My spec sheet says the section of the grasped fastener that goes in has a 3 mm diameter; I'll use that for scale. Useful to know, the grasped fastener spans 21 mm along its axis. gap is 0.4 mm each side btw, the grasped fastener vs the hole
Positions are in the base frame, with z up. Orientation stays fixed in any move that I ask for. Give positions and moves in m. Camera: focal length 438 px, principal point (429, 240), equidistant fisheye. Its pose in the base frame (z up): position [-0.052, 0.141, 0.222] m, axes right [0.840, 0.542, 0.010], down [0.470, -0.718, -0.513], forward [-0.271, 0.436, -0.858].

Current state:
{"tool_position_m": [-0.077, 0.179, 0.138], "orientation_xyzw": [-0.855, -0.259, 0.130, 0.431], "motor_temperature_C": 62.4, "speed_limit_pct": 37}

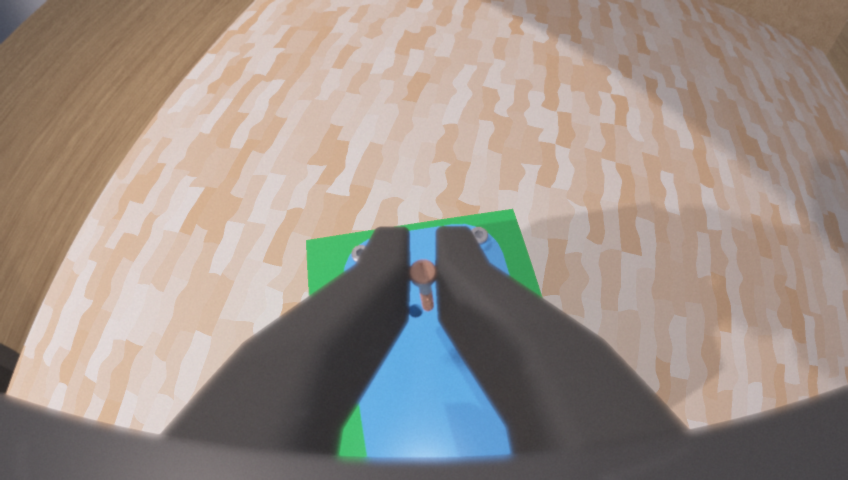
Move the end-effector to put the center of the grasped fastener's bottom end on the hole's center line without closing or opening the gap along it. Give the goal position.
[-0.080, 0.177, 0.138]
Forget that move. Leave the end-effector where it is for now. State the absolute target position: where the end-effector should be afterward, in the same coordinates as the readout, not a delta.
[-0.077, 0.179, 0.138]
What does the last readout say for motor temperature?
62.4 C
